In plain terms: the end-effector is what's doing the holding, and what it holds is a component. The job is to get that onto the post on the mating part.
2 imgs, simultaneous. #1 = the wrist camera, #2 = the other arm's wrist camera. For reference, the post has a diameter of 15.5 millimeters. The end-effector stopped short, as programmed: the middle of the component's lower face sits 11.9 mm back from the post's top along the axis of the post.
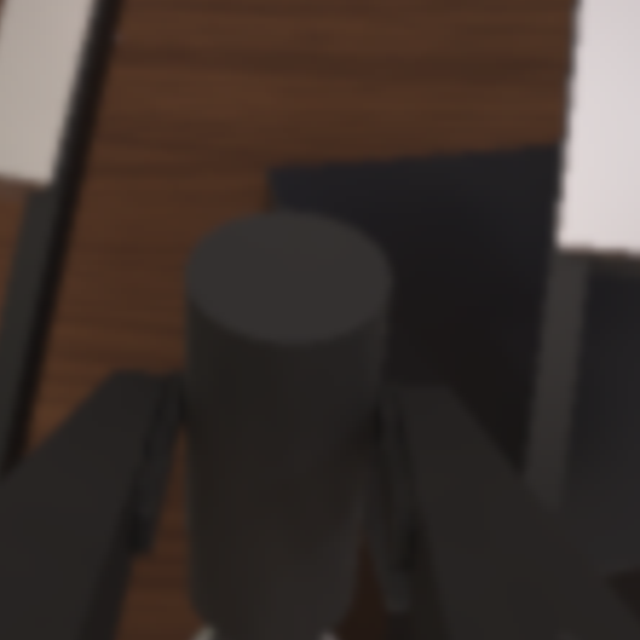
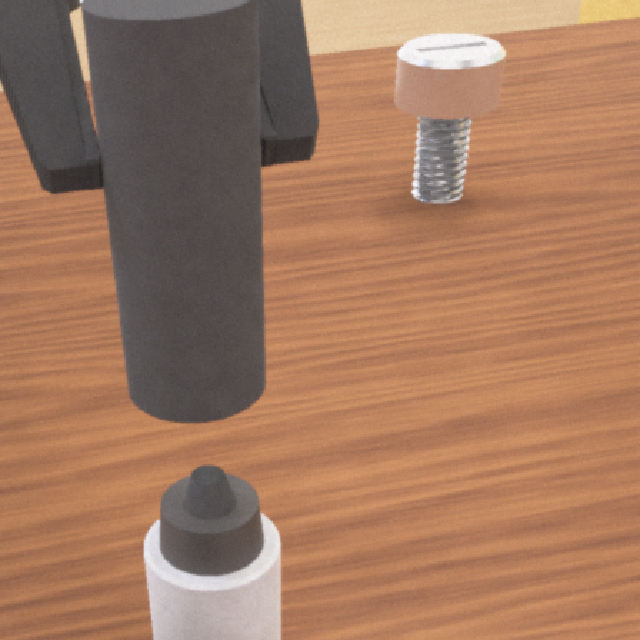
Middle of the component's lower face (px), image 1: (269, 586)
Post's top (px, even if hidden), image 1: (267, 616)
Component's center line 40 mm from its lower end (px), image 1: (284, 335)
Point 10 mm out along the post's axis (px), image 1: (270, 568)
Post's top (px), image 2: (208, 474)
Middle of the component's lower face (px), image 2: (197, 386)
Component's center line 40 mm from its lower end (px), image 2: (174, 74)
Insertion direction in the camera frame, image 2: [0.05, 0.77, 0.63]
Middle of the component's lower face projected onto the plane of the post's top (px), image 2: (201, 457)

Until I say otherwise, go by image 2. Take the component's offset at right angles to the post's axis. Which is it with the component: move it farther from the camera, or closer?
Move it closer to the camera, 4 mm.

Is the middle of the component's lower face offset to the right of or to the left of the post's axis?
Left

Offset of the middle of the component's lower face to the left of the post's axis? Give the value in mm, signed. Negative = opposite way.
1

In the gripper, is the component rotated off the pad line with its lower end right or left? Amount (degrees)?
0 degrees

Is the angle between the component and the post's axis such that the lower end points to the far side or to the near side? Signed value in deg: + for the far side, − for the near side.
0

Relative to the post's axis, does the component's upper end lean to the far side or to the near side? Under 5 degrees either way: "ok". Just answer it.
ok
